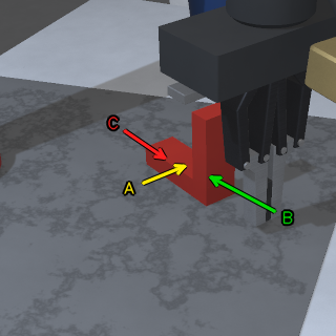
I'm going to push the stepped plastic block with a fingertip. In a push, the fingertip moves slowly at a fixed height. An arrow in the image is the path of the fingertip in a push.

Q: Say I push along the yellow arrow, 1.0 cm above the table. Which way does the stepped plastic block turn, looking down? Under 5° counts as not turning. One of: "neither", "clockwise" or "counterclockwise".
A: clockwise
